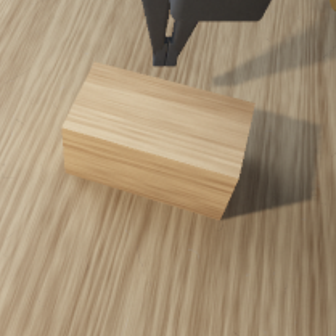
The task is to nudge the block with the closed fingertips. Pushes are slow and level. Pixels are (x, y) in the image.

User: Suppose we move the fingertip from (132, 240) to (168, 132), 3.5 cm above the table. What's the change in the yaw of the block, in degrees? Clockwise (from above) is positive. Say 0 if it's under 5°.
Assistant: -22
